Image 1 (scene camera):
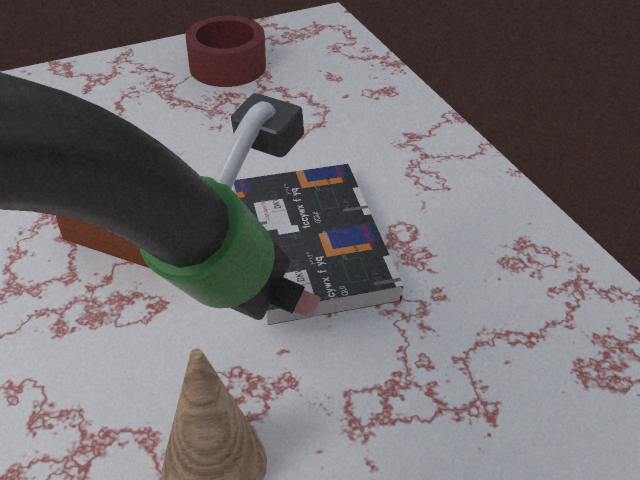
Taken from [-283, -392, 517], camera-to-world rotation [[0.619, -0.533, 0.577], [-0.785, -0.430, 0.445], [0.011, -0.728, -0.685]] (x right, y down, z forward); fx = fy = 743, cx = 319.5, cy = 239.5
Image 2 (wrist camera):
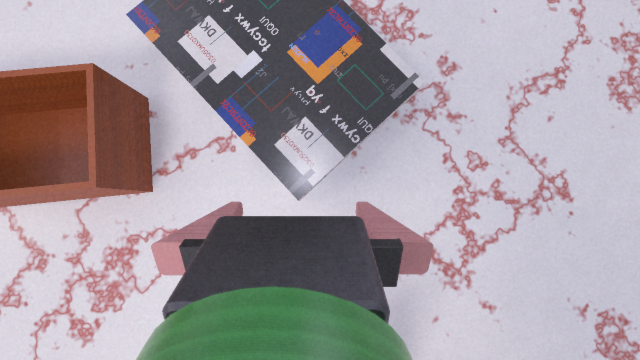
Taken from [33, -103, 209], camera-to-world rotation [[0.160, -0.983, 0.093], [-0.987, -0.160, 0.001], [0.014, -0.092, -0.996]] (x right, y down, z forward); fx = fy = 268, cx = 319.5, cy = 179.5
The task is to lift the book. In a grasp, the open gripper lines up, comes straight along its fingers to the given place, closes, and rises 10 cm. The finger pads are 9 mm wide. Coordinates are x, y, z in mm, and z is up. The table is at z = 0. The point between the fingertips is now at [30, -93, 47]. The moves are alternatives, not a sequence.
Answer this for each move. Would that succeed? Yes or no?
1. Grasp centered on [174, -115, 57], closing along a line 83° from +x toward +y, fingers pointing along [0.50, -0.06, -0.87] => No
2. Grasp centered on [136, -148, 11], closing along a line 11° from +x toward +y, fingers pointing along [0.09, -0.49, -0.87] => No
